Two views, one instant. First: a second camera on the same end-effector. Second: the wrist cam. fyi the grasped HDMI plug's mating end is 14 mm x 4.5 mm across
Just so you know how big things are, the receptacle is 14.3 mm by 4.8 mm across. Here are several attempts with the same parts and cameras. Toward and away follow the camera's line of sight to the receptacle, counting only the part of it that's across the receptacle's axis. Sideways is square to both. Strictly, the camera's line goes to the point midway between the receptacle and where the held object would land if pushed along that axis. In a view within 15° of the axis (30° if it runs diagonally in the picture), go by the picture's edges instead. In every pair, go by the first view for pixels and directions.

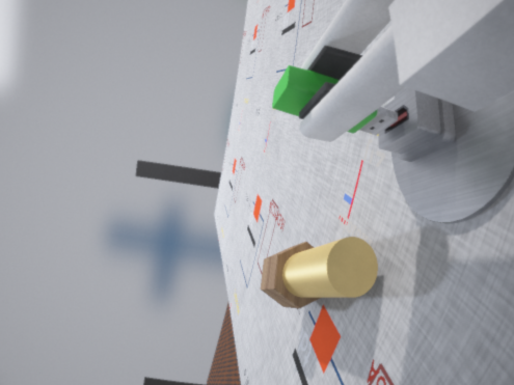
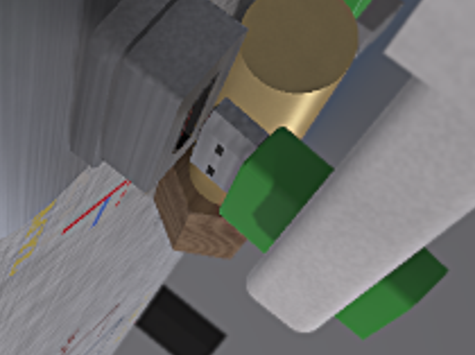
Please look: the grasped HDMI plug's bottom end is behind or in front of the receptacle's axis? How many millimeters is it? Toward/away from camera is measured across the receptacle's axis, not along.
behind, 2 mm

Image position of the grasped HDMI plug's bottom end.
x=386, y=122

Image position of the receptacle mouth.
x=396, y=118

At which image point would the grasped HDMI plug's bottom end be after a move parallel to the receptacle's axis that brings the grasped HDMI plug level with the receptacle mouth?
x=392, y=124

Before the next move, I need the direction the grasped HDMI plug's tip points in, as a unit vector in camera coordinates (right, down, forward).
[0.97, 0.23, -0.02]

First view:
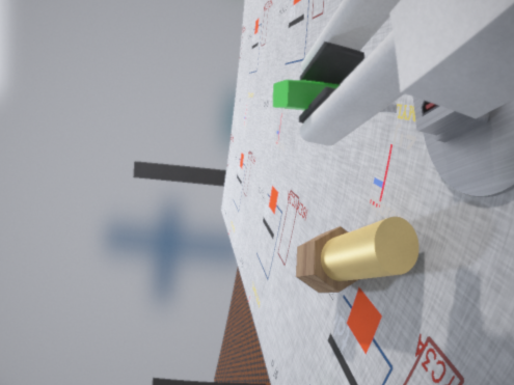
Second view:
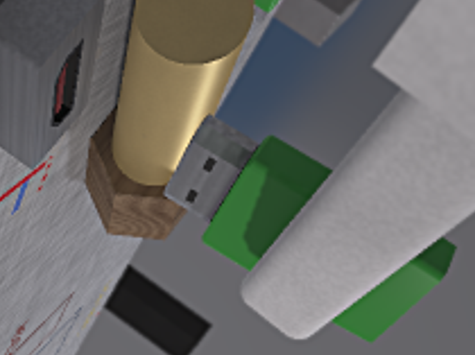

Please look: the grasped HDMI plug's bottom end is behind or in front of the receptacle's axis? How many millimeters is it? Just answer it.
behind, 1 mm

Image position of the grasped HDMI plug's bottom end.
x=386, y=106

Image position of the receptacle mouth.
x=433, y=101

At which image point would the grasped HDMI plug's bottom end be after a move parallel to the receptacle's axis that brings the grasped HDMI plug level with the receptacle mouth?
x=428, y=116

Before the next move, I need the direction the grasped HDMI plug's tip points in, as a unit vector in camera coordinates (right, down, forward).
[1.00, 0.03, 0.00]

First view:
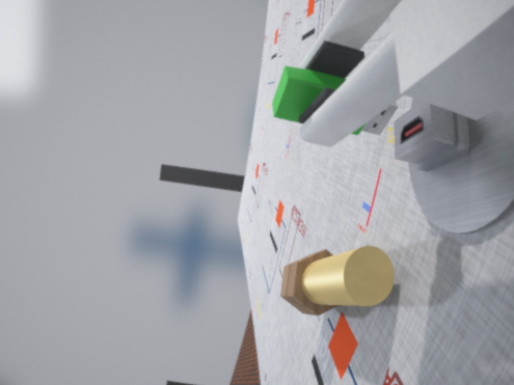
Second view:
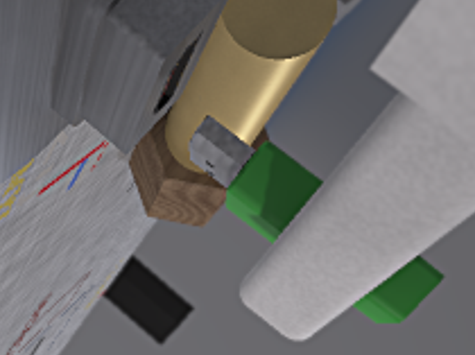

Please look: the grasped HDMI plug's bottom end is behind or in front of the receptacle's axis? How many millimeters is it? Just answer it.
behind, 3 mm

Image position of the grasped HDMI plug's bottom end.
x=387, y=117

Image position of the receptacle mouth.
x=411, y=129

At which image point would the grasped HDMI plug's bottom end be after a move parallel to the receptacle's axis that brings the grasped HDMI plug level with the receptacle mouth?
x=407, y=122

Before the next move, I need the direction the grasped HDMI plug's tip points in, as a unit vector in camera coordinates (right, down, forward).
[0.99, 0.15, -0.02]
